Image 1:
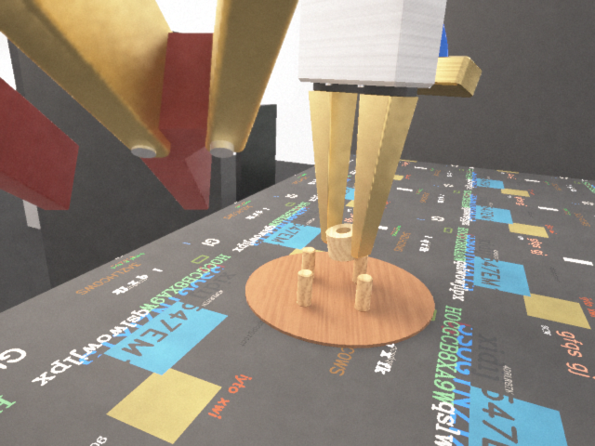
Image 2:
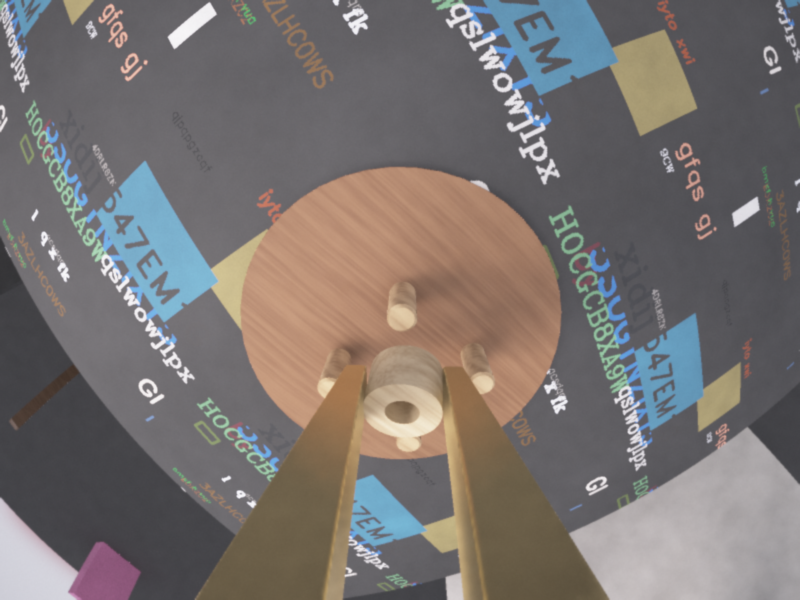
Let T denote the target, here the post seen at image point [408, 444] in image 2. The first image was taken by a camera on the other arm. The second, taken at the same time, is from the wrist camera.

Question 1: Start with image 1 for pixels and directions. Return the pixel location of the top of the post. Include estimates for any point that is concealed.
[305, 272]

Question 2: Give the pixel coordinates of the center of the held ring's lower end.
[345, 253]

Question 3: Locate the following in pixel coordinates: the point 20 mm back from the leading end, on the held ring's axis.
[343, 231]

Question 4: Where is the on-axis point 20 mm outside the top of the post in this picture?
[307, 248]

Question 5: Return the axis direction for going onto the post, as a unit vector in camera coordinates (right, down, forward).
[-0.04, 0.94, 0.33]

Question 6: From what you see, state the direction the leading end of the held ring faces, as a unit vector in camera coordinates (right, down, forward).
[0.14, 0.92, 0.36]

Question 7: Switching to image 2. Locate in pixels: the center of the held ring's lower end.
[406, 373]

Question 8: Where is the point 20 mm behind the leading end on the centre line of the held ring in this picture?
[402, 410]

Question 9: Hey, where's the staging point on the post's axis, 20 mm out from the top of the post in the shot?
[409, 475]

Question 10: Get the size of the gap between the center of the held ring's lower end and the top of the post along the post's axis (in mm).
5.0 mm

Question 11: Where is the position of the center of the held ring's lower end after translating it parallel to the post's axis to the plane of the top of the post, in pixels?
[406, 366]

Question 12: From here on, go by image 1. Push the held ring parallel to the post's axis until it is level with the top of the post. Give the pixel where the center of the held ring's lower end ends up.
[345, 259]

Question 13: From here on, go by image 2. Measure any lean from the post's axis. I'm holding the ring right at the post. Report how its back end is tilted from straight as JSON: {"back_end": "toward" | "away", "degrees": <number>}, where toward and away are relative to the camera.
{"back_end": "away", "degrees": 10}

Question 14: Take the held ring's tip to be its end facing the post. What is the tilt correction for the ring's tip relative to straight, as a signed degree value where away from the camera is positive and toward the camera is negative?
+10°

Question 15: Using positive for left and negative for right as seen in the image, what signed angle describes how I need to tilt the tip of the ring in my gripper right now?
5°

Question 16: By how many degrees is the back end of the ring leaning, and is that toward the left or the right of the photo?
5°, toward the left.

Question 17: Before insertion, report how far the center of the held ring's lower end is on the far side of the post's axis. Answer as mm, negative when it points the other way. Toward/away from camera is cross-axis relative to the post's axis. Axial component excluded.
-43.5

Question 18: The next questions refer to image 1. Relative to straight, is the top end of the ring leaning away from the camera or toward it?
It leans 3 degrees toward the camera.

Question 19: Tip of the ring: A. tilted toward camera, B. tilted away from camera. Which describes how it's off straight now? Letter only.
B

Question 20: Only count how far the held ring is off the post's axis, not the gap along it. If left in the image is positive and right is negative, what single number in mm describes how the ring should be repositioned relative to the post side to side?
+31.1 mm

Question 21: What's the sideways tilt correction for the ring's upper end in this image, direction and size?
Right, 10°

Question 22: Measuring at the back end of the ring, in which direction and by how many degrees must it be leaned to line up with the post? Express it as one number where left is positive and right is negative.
-10°
